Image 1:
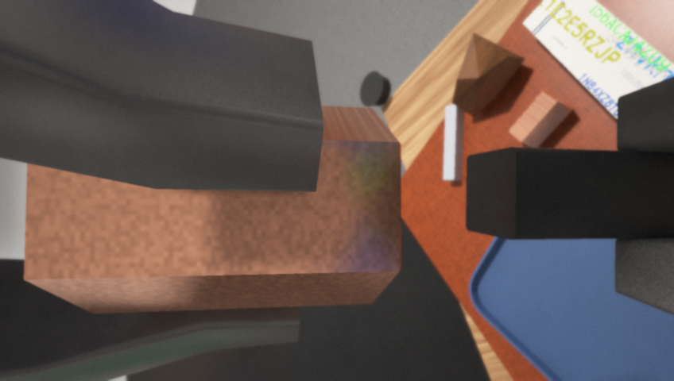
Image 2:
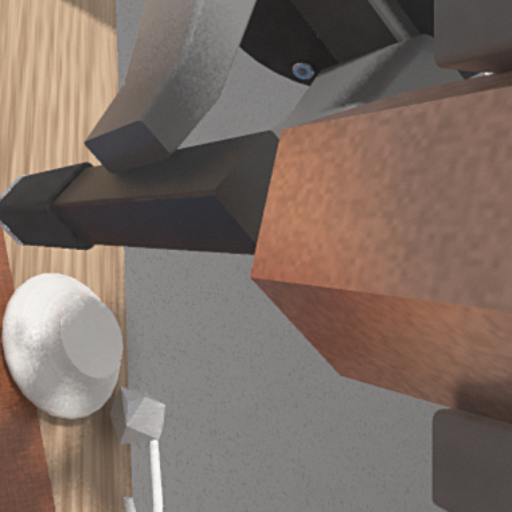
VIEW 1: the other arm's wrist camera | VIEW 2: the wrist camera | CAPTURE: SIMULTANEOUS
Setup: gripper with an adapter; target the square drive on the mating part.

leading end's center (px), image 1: [373, 205]
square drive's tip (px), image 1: [488, 193]
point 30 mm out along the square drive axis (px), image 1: [288, 190]
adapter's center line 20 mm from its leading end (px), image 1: [245, 204]
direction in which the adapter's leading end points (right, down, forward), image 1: [0.99, 0.01, 0.14]
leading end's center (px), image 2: [367, 233]
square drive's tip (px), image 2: [269, 193]
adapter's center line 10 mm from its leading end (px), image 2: [468, 235]
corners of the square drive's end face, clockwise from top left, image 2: [269, 127], [323, 194], [268, 259], [211, 192]
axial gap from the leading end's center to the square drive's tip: 16 mm
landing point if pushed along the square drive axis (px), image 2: [254, 231]
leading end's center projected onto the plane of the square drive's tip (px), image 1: [469, 205]
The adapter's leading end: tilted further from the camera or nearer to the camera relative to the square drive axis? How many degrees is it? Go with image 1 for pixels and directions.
1° nearer
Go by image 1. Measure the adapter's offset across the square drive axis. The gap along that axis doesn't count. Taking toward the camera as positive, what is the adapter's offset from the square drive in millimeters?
-5 mm
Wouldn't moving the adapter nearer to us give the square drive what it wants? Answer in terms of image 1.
Yes
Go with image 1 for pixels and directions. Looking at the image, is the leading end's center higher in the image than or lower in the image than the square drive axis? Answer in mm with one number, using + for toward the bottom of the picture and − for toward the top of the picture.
+2
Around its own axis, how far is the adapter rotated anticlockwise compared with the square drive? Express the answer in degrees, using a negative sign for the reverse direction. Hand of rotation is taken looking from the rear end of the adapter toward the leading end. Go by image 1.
-28
